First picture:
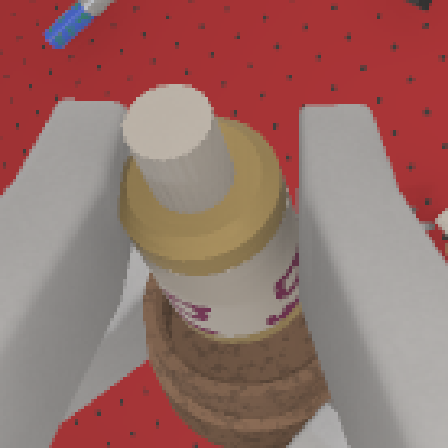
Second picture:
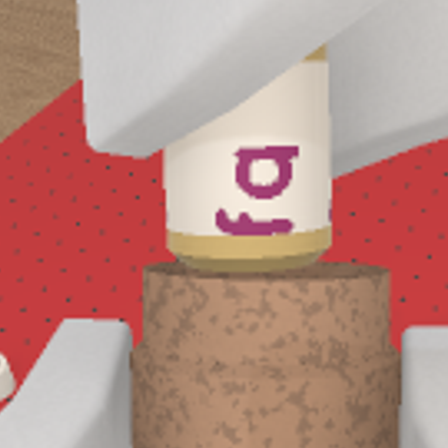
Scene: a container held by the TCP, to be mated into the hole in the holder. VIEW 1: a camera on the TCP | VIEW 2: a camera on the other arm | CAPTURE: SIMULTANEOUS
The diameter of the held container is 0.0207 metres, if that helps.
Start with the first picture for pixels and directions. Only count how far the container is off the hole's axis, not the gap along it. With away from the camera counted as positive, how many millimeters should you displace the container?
-2.3 mm
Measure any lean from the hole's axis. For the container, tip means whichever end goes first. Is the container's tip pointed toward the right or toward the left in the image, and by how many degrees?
Toward the right, 6°
